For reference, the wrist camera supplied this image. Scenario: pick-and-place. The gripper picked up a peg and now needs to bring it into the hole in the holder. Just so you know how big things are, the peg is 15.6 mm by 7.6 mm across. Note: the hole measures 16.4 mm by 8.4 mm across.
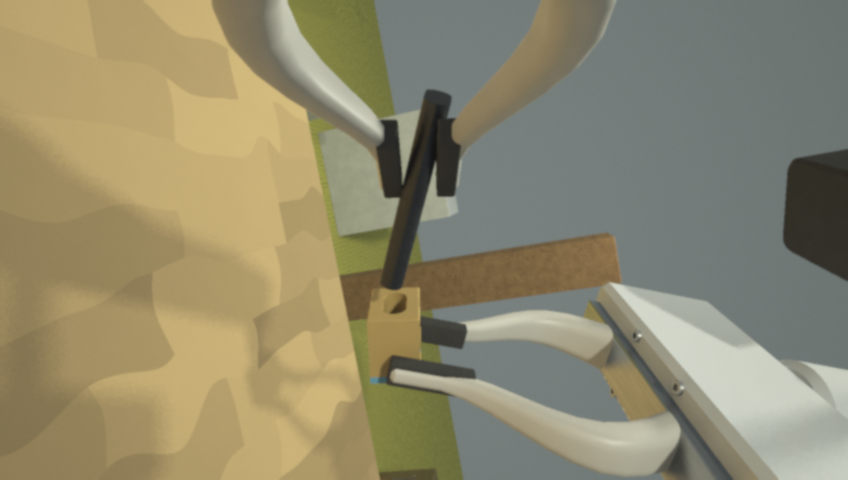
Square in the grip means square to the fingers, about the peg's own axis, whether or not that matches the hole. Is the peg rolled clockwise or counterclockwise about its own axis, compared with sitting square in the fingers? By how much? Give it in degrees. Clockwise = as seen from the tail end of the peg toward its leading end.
clockwise, 6 degrees
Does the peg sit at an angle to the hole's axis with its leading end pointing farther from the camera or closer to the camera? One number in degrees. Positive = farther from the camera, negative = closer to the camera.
11
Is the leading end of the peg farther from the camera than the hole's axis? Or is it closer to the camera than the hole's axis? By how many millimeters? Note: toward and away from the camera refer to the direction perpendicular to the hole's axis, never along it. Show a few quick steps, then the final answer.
Leading end at (392, 276), hole at (394, 302)
Gap along the axis ≈ 12.2 mm
Pushed straight in, it lands at (394, 309)
Its miss has a component of 7.0 px closer to the camera
Scale that way ≈ 1.33 px/mm
Offset = 7.0 / 1.33 = 5.3 mm
Answer: closer, 5.3 mm
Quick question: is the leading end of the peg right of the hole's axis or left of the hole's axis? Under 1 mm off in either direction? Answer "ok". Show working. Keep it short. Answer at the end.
Leading end at (392, 276), hole at (394, 302)
Gap along the axis ≈ 12.2 mm
Pushed straight in, it lands at (394, 309)
Its miss has a component of 0.6 px left
Scale that way ≈ 2.93 px/mm
Offset = 0.6 / 2.93 = 0.2 mm
Answer: ok
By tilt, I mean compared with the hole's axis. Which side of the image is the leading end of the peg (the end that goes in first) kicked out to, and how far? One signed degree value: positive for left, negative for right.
14°
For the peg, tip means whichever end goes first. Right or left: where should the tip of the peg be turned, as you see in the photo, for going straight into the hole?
right
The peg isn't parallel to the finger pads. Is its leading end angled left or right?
left
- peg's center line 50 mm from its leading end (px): (428, 133)
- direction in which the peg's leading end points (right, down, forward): [-0.23, 0.85, 0.48]
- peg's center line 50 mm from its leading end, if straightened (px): (386, 122)
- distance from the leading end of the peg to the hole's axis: 5.3 mm
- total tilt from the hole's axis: 18 degrees
